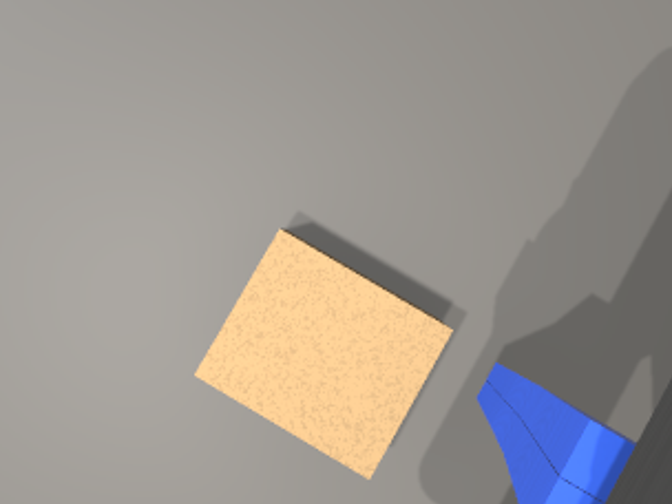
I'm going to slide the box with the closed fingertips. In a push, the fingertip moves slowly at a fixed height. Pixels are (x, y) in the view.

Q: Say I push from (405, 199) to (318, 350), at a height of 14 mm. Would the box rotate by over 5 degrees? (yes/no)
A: no
